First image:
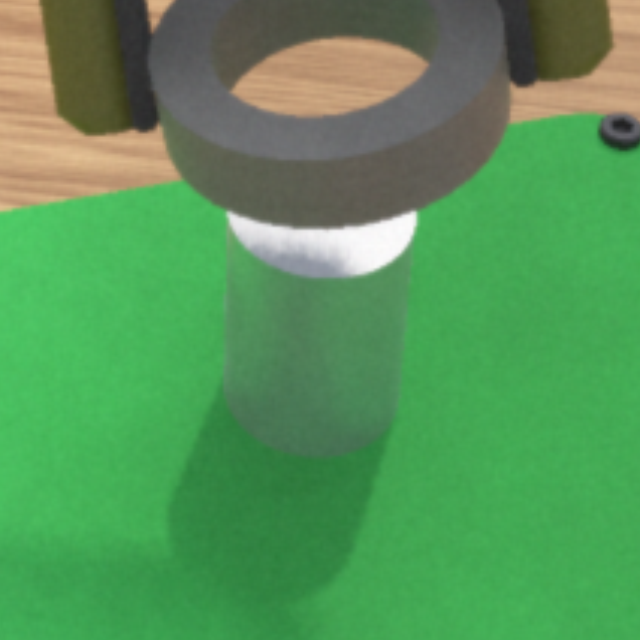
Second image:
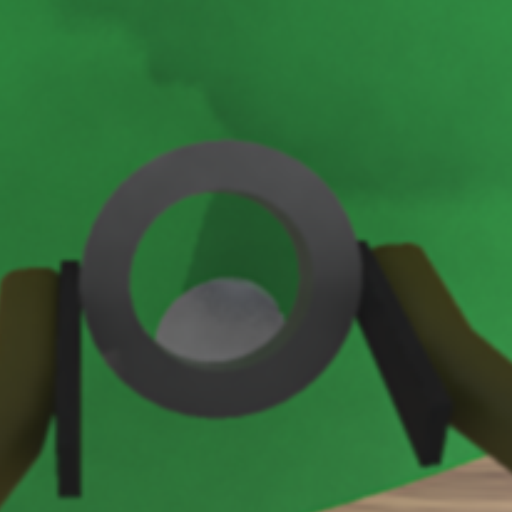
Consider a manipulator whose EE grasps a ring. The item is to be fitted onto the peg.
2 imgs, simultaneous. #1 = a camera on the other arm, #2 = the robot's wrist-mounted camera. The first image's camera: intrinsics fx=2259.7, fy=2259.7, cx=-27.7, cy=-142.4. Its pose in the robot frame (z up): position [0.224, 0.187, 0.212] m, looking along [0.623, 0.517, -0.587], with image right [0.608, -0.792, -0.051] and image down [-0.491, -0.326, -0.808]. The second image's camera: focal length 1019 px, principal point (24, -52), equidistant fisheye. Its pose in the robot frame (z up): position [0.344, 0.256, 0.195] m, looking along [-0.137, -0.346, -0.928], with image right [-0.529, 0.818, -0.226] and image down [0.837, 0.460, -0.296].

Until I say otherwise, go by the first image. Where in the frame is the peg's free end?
(321, 209)
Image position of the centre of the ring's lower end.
(334, 109)
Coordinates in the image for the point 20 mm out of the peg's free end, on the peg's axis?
(330, 43)
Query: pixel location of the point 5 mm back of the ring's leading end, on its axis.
(327, 63)
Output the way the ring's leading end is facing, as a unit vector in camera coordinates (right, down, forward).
[0.21, 0.81, 0.55]
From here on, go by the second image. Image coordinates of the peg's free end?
(221, 347)
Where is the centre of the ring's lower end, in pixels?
(214, 277)
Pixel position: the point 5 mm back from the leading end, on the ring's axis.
(219, 279)
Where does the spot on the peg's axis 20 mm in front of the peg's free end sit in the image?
(214, 363)
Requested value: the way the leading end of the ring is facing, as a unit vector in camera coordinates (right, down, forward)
[0.07, 0.28, 0.96]
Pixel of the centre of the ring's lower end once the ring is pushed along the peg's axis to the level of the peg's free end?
(221, 273)
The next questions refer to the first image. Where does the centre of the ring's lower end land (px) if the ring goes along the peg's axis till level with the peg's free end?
(324, 286)
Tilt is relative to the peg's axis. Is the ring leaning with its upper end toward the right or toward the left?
Its upper end is leaning toward the left.
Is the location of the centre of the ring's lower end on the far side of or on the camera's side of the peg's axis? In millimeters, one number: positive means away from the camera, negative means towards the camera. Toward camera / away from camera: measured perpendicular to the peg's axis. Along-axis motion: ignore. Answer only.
-9.5
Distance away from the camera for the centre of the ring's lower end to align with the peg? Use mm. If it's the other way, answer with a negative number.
9.5
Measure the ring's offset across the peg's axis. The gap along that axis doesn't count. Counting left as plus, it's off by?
-0.7 mm
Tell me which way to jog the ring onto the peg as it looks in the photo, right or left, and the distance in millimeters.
Left, 0.7 millimeters
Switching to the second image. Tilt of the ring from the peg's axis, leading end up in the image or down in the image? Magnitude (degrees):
up, 1°
